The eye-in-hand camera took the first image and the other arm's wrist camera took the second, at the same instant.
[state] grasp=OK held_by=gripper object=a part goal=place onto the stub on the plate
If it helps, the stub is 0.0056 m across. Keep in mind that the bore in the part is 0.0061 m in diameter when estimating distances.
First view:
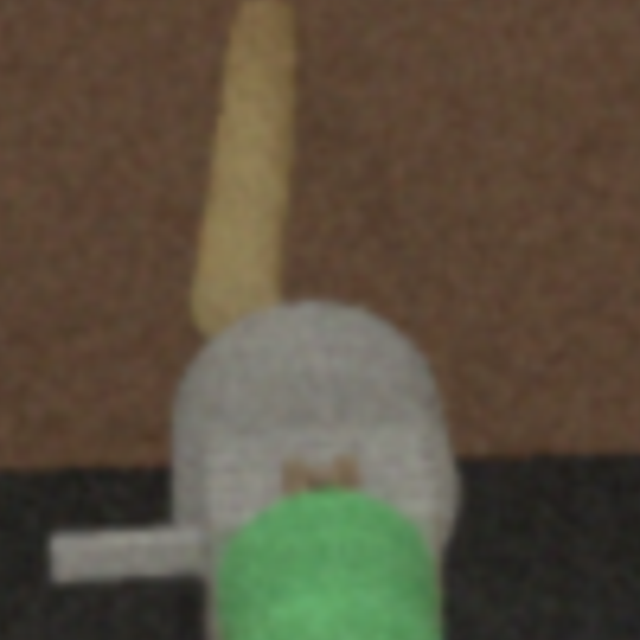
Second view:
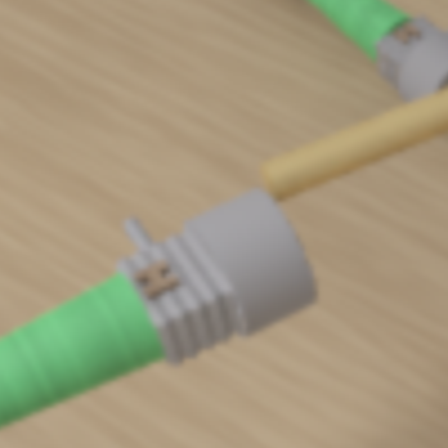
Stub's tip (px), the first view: (236, 307)
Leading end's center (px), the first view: (307, 421)
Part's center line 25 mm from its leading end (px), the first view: (331, 623)
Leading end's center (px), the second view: (286, 246)
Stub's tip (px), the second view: (268, 183)
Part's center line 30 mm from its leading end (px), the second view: (78, 347)
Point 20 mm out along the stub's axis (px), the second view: (125, 242)
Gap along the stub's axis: 0.7 mm
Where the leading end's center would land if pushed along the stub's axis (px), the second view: (291, 244)
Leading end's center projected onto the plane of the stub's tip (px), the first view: (307, 416)

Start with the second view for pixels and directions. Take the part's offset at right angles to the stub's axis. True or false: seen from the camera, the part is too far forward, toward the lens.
False

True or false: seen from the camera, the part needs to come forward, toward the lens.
True

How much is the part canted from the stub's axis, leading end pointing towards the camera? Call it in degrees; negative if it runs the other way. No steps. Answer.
-3

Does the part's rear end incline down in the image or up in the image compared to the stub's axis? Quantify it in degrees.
Down, 3 degrees
